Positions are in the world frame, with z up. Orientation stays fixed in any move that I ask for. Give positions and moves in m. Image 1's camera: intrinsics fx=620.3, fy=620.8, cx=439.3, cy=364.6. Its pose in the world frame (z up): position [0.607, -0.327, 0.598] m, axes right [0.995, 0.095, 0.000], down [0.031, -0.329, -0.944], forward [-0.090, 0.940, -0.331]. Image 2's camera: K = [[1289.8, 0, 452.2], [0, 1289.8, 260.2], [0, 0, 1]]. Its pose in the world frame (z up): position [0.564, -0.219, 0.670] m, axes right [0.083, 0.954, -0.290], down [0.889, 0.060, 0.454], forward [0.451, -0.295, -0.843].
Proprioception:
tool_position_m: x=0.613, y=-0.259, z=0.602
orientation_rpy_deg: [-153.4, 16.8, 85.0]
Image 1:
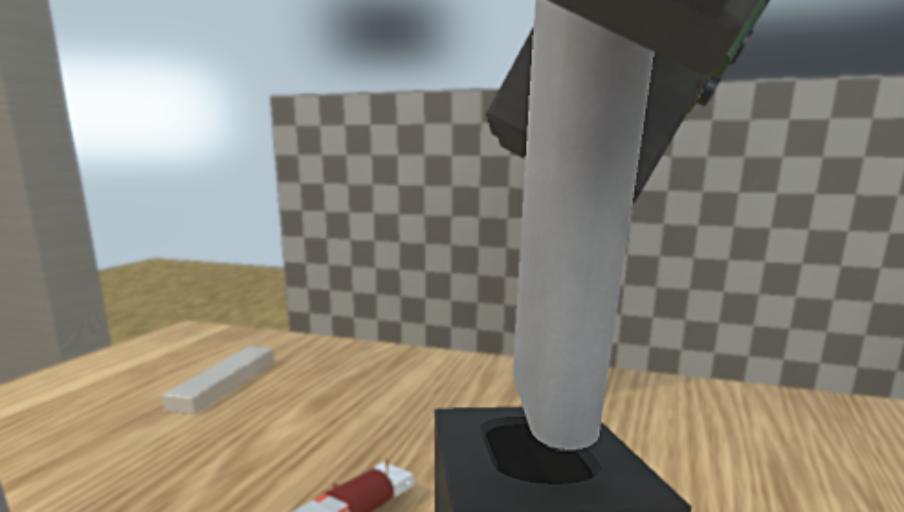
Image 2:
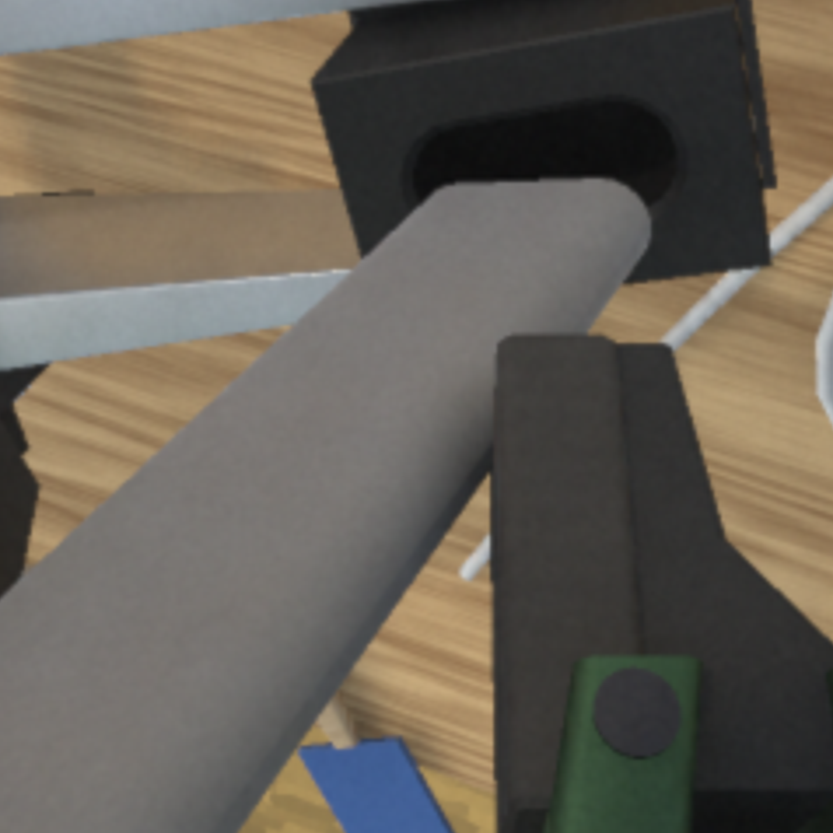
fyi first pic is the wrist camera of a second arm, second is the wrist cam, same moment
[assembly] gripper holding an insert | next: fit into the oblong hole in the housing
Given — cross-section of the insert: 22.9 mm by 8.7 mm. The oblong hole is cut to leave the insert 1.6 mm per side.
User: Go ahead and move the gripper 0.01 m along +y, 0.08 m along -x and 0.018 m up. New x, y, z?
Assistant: x=0.533, y=-0.249, z=0.620
